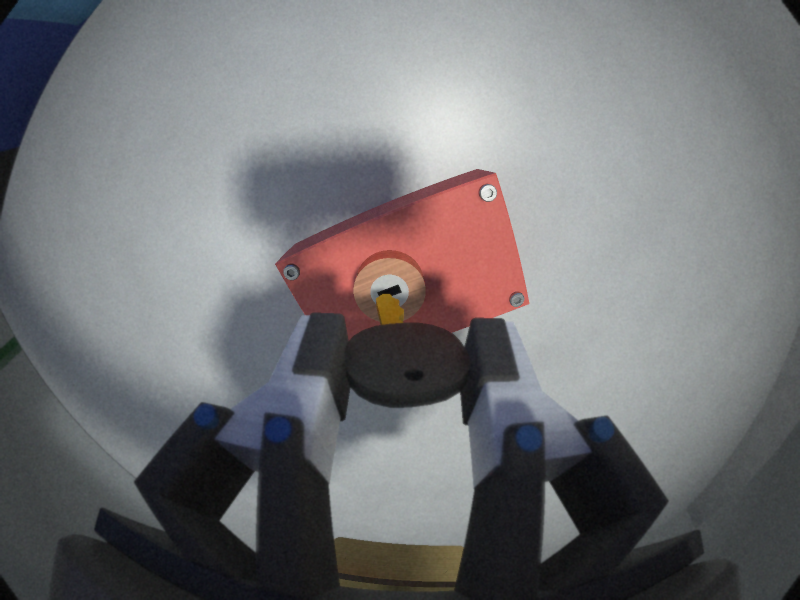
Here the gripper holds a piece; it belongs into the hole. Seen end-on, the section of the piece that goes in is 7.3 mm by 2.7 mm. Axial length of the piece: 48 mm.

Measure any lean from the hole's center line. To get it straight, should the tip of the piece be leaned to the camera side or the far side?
Lean it 4° to the camera side.
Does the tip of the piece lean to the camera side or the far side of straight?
It leans to the far side, by 4°.
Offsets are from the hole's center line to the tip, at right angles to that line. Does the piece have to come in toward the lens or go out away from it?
out
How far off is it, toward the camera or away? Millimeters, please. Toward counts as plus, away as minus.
+1.3 mm
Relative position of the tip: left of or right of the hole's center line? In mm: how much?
left, 1.0 mm
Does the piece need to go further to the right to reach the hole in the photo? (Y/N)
Y
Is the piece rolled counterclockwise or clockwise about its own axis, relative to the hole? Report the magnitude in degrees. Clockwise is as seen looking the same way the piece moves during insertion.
clockwise, 23°
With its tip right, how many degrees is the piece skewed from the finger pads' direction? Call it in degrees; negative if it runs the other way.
-12
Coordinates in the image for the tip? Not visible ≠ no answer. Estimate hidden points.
(386, 297)
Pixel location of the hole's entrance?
(389, 292)
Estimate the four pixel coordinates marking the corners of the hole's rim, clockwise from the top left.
(376, 292), (398, 284), (402, 292), (380, 300)
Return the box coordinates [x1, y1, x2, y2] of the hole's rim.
[376, 284, 402, 300]
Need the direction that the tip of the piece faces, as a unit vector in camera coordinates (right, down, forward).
[-0.17, -0.41, 0.90]
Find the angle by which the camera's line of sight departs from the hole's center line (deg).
26°
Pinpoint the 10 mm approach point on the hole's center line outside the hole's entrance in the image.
(389, 306)
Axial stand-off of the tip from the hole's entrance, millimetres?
6.7 mm
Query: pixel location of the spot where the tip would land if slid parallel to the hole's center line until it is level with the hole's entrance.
(386, 288)
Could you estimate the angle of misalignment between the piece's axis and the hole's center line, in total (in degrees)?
9°
